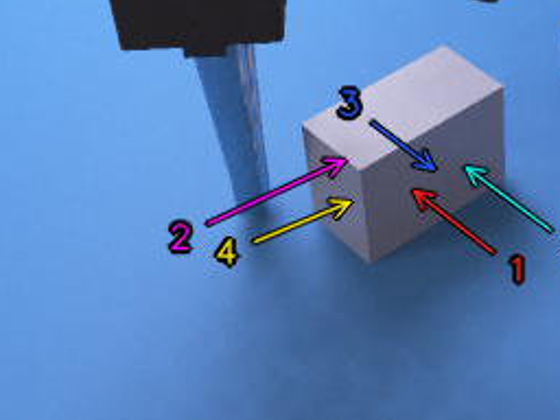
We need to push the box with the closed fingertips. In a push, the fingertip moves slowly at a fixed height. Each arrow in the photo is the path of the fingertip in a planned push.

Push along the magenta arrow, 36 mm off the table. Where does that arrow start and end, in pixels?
From [207, 223] to [343, 160]

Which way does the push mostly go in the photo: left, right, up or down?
right

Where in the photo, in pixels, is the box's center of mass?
[407, 152]

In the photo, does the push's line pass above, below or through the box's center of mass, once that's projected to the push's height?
Through it

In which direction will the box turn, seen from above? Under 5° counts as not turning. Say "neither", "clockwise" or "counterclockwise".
neither
